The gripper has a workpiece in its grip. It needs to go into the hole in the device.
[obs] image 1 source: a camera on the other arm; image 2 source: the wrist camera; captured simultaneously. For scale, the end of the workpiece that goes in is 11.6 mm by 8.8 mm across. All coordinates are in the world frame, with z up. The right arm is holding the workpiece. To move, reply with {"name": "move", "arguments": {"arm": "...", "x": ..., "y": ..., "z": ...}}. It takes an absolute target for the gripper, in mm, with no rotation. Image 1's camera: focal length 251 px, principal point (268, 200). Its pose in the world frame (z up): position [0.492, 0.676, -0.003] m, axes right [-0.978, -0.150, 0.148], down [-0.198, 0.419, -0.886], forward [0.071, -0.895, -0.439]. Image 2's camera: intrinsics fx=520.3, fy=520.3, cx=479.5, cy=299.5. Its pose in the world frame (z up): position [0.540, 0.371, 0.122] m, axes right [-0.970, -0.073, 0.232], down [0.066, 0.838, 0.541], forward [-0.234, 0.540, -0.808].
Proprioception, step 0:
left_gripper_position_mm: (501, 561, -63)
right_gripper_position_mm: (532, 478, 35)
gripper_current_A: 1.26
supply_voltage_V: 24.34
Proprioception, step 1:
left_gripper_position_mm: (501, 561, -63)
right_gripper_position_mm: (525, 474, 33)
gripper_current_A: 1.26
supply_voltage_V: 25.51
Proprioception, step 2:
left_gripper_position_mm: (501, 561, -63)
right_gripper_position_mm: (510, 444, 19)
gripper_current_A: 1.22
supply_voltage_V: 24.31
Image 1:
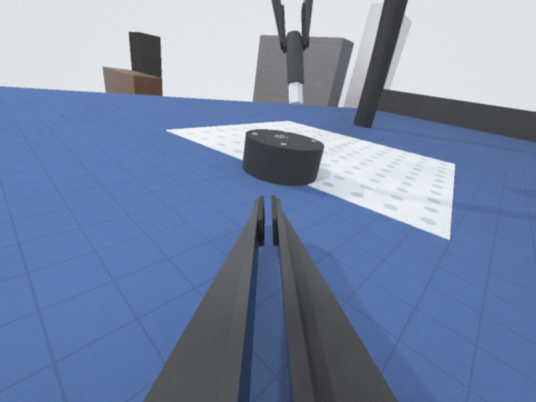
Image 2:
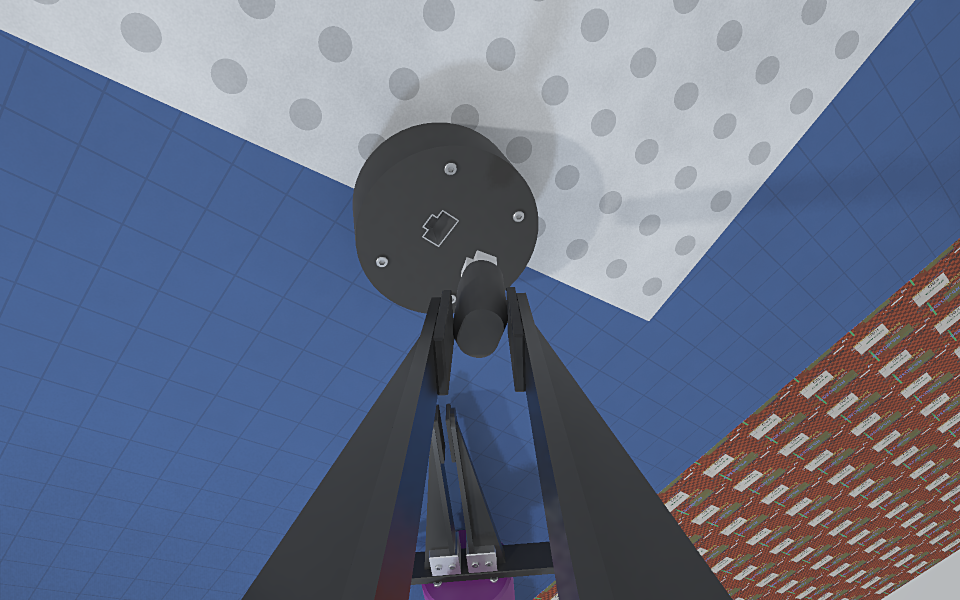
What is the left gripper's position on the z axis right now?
-63 mm
